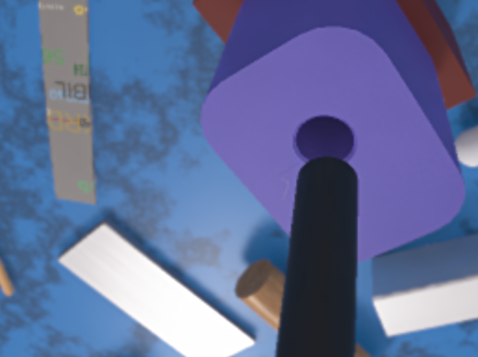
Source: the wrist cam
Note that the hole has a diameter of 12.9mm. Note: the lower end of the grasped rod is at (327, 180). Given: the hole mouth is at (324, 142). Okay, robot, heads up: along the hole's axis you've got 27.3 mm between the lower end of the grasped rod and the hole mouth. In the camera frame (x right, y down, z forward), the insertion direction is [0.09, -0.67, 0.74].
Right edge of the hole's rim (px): (354, 144)
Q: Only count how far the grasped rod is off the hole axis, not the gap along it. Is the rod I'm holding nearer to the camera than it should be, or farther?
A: It's nearer than it should be.
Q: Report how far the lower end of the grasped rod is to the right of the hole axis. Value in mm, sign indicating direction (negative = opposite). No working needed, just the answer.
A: 0.9
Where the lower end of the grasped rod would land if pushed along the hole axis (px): (330, 103)
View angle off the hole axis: 33°
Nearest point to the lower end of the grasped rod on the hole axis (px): (320, 223)
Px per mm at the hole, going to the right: 4.6
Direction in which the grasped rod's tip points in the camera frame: [0.10, -0.70, 0.71]
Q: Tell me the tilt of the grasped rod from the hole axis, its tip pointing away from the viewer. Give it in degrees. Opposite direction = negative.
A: -3
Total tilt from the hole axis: 3°
